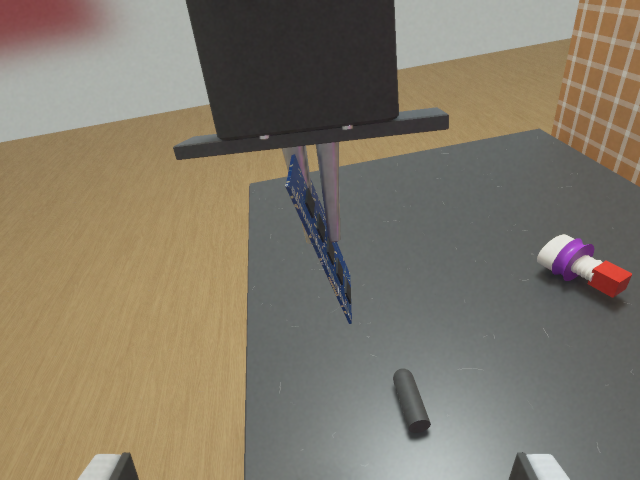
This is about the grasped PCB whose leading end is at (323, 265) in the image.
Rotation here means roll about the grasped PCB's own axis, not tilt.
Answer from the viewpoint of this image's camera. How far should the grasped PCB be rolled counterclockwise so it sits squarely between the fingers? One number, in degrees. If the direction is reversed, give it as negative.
-11
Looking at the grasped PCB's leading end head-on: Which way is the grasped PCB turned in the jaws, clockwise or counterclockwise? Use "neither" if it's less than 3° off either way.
counterclockwise
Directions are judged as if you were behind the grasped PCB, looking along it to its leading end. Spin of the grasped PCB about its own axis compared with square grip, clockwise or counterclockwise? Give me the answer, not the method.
clockwise
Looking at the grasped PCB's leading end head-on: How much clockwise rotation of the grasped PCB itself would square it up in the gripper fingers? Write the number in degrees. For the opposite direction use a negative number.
11
